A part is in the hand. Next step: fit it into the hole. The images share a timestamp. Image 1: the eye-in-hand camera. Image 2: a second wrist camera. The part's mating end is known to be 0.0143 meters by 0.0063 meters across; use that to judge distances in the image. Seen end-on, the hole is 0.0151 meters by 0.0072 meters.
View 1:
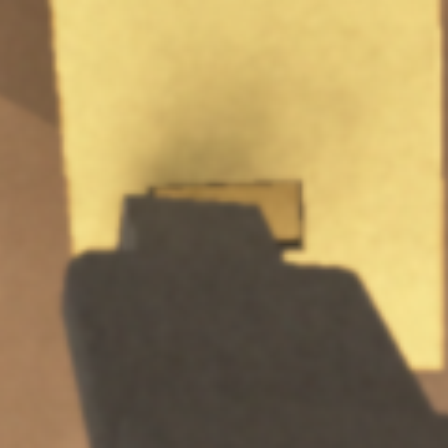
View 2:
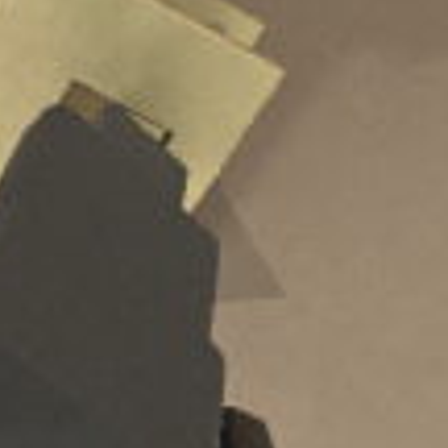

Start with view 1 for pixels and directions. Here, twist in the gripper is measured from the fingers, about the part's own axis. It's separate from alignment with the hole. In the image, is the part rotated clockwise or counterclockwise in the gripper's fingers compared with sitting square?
clockwise
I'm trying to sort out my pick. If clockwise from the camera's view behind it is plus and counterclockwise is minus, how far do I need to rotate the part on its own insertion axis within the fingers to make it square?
-11.6°
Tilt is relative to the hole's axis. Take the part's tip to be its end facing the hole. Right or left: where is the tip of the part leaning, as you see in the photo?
left
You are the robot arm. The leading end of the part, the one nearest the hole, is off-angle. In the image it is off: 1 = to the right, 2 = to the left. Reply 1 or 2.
2
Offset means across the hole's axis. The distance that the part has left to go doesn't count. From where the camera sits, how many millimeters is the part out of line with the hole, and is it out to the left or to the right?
4.1 mm, to the left
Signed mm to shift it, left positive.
-4.1 mm
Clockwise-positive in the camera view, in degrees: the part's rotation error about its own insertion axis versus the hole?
11.6°
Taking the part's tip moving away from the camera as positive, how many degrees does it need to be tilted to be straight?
-1.6°
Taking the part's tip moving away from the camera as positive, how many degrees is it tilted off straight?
1.6°
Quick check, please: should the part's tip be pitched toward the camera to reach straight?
Yes
